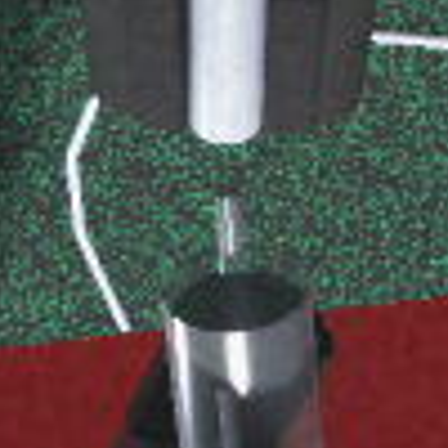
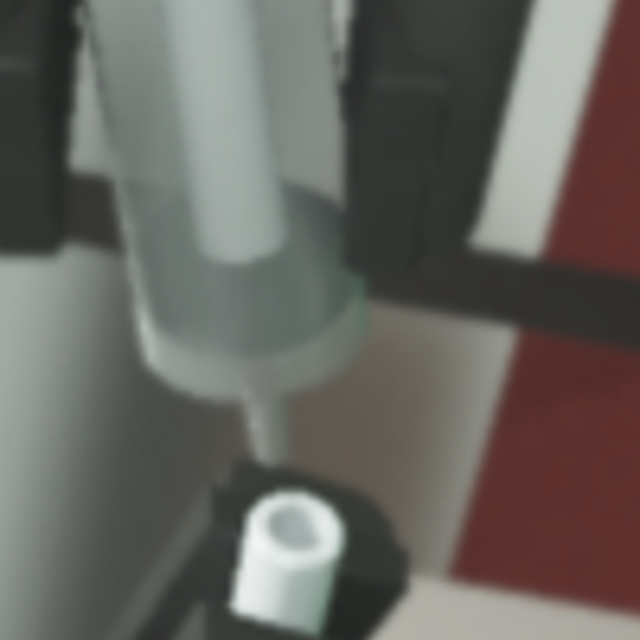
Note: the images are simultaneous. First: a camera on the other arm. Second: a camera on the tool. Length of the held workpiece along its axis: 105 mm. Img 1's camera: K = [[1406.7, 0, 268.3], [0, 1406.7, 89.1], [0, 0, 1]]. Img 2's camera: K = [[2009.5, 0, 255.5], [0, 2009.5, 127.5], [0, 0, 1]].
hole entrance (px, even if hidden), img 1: (226, 121)
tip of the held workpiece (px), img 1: (227, 193)
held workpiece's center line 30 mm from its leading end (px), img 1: (245, 388)
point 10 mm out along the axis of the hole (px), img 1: (225, 180)
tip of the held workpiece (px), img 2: (274, 453)
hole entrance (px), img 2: (297, 527)
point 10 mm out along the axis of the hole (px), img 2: (314, 451)
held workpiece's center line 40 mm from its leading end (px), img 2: (215, 56)
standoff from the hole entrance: 9 mm
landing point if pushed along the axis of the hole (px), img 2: (260, 520)
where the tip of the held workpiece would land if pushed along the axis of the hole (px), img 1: (228, 141)
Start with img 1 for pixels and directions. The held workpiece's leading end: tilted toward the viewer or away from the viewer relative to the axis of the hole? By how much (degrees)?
away, 15 deg
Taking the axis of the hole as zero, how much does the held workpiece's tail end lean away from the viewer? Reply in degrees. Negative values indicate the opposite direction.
-15
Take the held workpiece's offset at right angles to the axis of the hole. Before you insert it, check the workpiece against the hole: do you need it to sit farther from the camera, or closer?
Farther
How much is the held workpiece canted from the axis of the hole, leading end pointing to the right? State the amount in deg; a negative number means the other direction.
-6
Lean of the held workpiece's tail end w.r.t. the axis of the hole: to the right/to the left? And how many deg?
right, 6 deg
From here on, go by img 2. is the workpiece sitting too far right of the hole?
no
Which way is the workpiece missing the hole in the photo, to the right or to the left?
It's missing it to the left.
